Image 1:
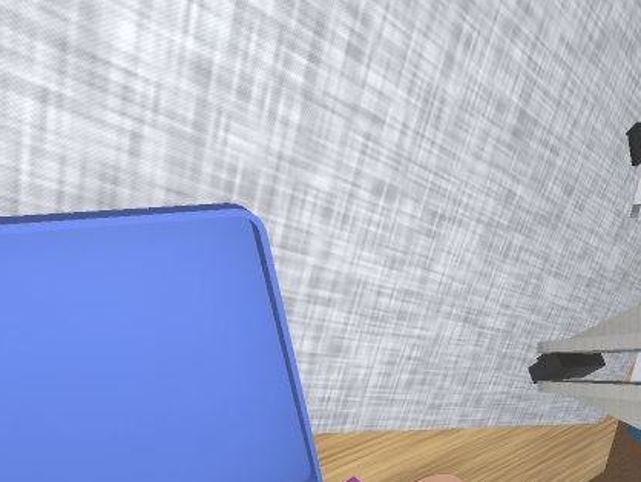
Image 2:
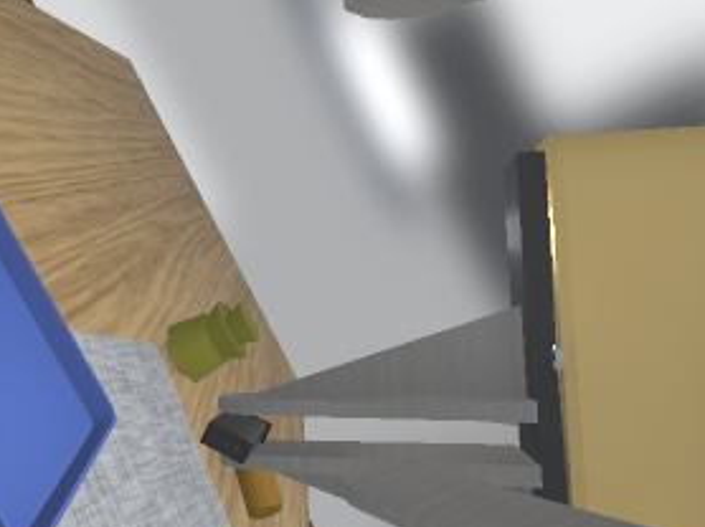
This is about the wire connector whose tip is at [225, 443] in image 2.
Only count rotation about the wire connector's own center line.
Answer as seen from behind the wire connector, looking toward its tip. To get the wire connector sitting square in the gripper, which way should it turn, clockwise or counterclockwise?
clockwise
